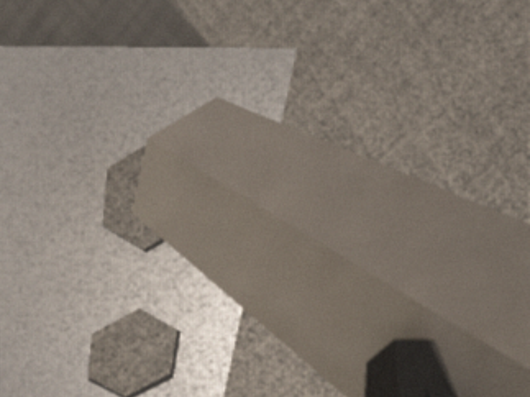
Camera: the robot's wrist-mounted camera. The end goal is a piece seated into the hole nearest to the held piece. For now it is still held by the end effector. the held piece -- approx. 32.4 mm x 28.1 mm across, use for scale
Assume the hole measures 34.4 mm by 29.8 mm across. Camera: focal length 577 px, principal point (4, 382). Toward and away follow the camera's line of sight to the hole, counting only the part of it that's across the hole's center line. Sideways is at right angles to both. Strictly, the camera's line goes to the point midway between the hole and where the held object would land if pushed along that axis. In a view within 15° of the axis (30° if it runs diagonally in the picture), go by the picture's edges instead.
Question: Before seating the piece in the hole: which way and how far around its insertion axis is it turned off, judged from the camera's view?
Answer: clockwise 2°

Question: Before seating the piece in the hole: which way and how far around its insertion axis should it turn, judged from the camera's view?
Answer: counterclockwise 2°

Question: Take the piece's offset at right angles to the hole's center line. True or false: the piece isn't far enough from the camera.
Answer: True

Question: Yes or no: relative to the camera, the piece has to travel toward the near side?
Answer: No

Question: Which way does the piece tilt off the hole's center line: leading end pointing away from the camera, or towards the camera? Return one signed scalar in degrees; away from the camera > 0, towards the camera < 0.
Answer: -15

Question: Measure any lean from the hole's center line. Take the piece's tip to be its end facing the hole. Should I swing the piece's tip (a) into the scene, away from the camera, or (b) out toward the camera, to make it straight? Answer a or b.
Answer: a

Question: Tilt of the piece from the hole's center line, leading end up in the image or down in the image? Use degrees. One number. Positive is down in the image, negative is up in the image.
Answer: -3

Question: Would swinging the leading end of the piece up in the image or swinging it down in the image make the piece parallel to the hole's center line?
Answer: down
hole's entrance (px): (152, 197)
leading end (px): (195, 175)
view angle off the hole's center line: 21°
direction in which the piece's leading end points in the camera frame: [-0.27, -0.60, 0.76]
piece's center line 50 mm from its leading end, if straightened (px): (317, 229)
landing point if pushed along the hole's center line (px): (140, 151)
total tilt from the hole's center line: 15°
